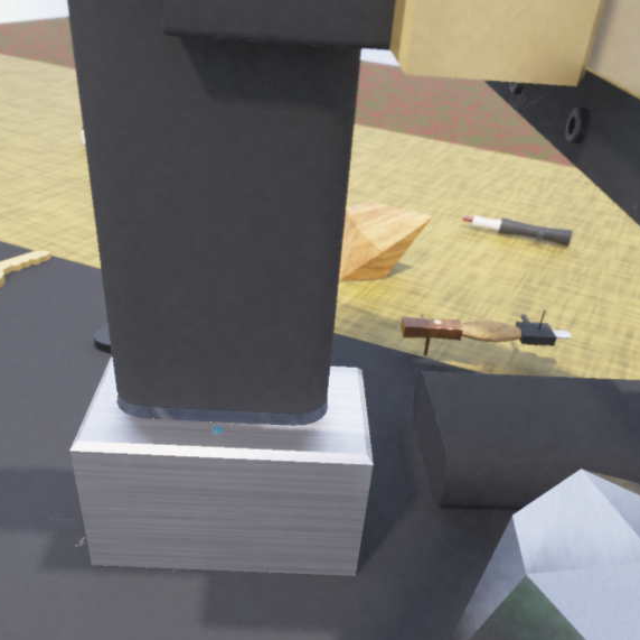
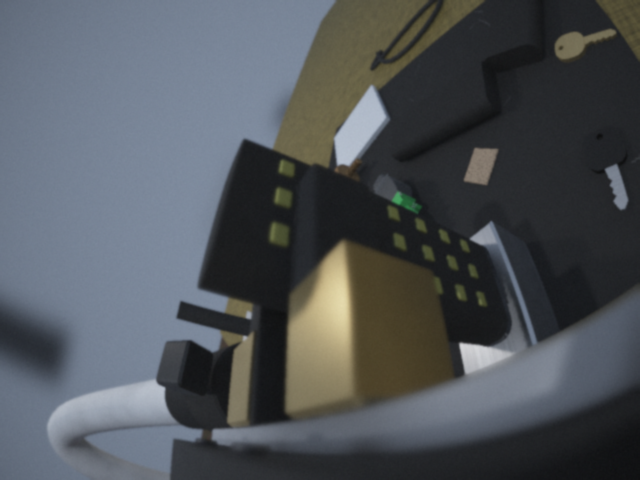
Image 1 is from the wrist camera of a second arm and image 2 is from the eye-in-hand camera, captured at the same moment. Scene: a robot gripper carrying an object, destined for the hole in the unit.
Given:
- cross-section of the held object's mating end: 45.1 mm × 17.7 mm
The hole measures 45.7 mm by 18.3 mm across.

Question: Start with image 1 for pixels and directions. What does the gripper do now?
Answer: It's lined up and straight, so guide it straight in.
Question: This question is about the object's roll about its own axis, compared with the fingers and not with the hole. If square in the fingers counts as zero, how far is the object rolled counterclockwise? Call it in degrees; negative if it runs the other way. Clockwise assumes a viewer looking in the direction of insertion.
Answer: 0
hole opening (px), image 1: (224, 396)
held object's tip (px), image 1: (223, 387)
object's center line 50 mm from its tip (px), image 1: (220, 149)
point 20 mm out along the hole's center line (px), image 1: (223, 315)
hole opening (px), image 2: (482, 293)
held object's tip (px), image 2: (479, 292)
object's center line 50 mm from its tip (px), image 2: (388, 261)
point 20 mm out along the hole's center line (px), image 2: (453, 283)
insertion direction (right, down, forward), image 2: [0.87, 0.31, 0.38]
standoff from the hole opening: 3 mm
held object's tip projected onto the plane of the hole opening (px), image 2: (482, 293)
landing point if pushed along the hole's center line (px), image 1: (224, 396)
